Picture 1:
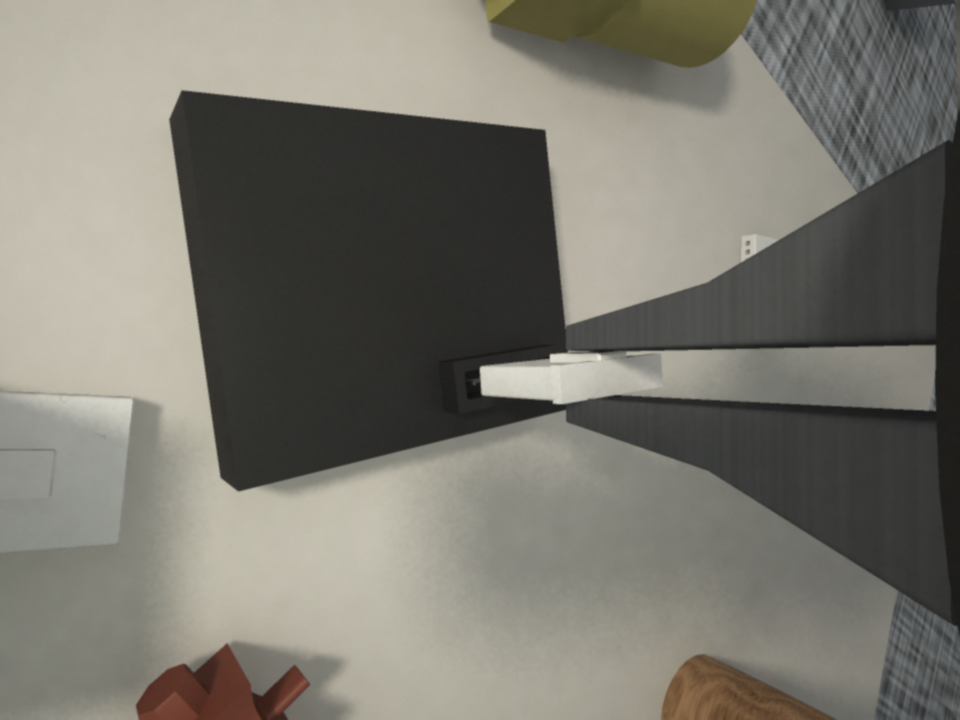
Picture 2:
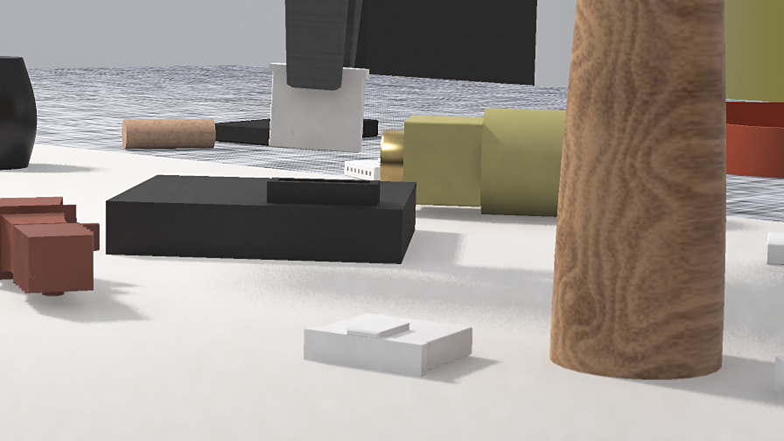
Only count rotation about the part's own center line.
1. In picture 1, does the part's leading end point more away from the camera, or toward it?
away
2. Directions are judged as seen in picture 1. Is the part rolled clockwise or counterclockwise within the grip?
counterclockwise
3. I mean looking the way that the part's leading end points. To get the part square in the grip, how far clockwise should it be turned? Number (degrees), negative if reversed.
5
